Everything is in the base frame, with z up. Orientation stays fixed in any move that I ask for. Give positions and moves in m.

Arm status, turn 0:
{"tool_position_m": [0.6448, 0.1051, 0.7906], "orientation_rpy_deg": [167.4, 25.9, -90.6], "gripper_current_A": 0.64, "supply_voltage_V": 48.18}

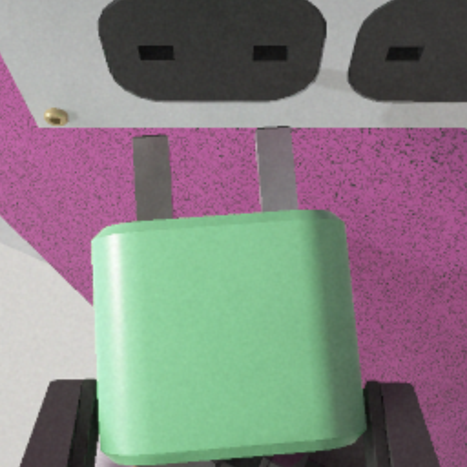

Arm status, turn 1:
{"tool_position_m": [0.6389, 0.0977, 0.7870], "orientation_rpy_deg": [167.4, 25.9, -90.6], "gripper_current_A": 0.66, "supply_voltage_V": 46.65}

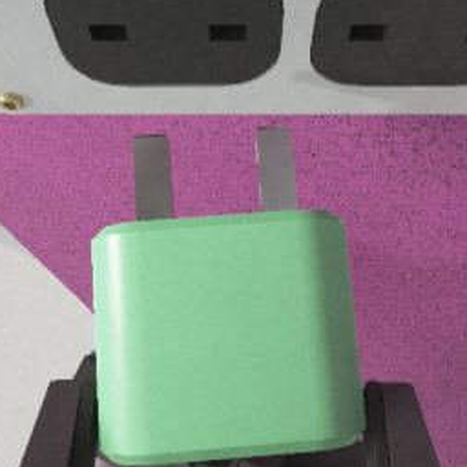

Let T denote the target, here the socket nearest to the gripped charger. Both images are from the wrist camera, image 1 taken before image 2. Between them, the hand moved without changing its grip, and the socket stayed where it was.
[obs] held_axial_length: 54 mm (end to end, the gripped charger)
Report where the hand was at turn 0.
[0.6448, 0.1051, 0.7906]

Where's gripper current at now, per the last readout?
0.66 A
